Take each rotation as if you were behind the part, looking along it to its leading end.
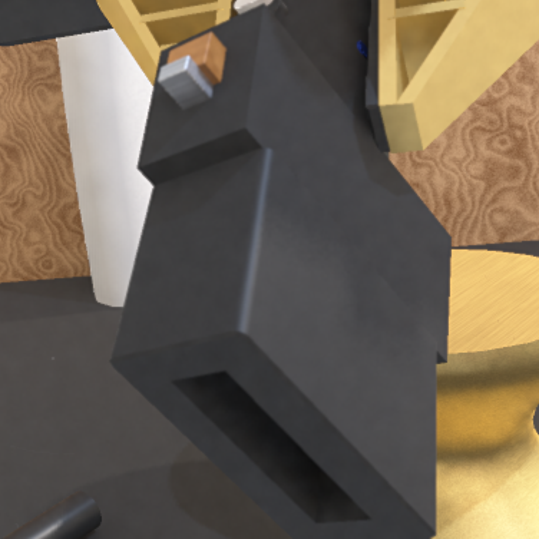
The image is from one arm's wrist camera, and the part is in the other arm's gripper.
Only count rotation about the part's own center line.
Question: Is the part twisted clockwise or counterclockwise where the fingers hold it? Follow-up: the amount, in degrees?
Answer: Clockwise, 19 degrees
